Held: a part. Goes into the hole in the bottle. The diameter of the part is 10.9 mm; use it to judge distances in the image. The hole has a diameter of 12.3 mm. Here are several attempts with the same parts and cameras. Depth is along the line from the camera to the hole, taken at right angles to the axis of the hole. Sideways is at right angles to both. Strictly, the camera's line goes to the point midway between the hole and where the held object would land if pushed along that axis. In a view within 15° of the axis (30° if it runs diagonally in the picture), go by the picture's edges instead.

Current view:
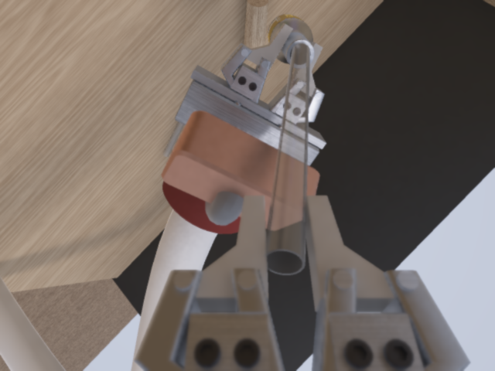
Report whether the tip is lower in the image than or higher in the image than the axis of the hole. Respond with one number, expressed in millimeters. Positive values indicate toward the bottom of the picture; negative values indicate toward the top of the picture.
-1.6
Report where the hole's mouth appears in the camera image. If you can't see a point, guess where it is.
(300, 54)
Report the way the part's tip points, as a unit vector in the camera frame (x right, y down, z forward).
[0.16, -0.64, 0.75]
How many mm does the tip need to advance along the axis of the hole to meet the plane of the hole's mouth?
Unclear from nearly end-on: roughly 0 to 18 mm. A side view would help.

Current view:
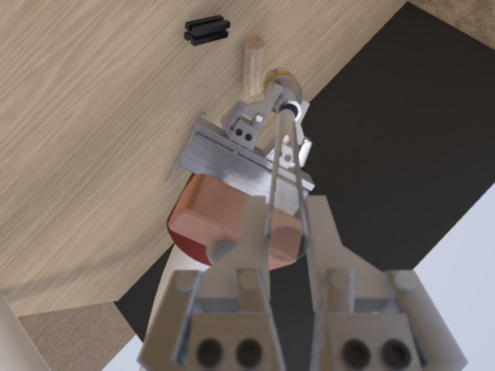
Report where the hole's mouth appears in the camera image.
(289, 112)
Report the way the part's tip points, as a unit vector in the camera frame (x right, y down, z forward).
[0.12, -0.37, 0.92]
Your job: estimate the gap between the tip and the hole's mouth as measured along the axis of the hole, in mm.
11.5

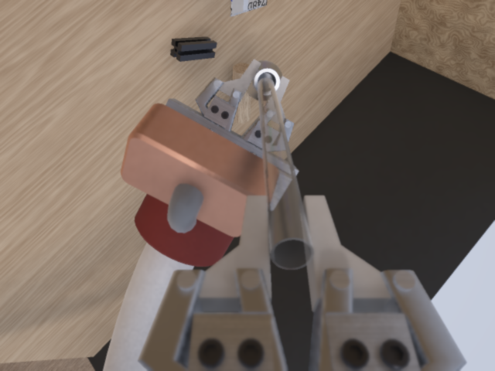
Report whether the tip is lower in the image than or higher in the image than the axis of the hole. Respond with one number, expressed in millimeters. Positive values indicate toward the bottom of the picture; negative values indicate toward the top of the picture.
2.6
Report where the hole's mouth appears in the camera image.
(266, 81)
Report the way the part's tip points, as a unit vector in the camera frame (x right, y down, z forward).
[0.01, -0.51, 0.86]
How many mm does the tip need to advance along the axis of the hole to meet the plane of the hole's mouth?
Unclear from nearly end-on: roughly 0 to 21 mm. A side view would help.

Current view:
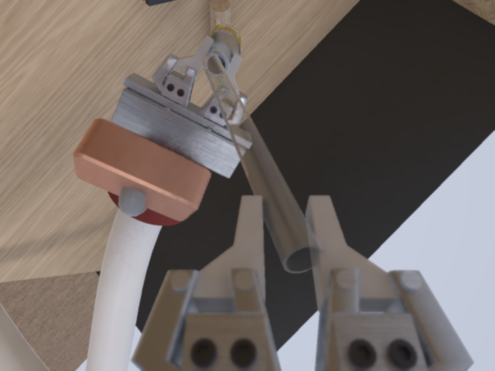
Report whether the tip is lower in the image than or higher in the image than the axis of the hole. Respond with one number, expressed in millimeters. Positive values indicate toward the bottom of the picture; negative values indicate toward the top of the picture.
-7.5
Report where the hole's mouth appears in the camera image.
(216, 64)
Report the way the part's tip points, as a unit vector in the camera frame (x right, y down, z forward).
[-0.23, -0.60, 0.76]
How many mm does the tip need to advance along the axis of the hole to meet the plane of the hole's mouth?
Unclear from nearly end-on: roughly 17 to 42 mm. A side view would help.

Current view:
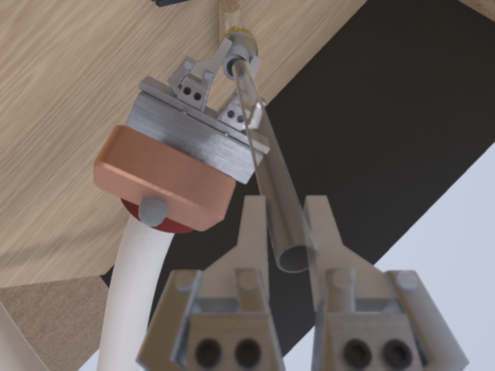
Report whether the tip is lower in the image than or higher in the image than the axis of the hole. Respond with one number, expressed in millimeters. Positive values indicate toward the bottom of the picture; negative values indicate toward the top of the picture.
-2.1
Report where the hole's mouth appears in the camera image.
(236, 67)
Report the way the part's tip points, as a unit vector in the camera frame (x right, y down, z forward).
[-0.10, -0.58, 0.81]
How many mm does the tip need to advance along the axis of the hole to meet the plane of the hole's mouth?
Unclear from nearly end-on: roughly 4 to 28 mm. A side view would help.

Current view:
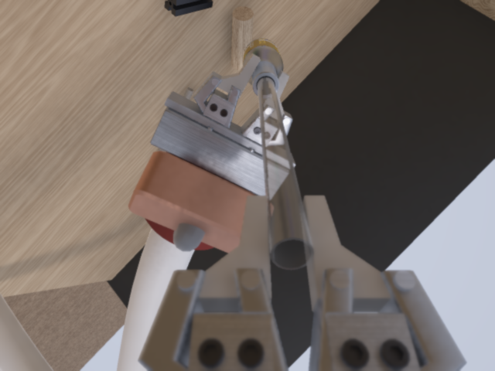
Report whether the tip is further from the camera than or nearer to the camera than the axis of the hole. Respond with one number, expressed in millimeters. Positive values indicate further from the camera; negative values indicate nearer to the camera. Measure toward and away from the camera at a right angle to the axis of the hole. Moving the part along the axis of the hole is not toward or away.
0.0
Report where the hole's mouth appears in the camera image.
(265, 85)
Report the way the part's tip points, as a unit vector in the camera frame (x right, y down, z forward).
[0.01, -0.51, 0.86]
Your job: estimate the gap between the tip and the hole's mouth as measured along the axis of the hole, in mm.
1.3

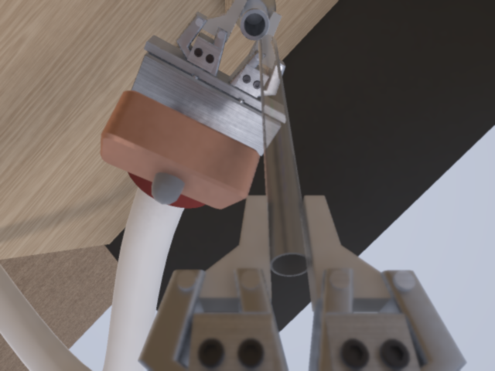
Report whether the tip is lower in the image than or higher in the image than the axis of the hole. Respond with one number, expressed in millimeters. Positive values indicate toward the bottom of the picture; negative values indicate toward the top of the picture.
10.2
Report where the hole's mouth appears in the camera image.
(254, 24)
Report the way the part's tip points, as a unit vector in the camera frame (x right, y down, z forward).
[0.01, -0.67, 0.74]
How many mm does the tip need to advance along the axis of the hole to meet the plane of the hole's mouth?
Unclear from nearly end-on: roughly 0 to 16 mm. A side view would help.
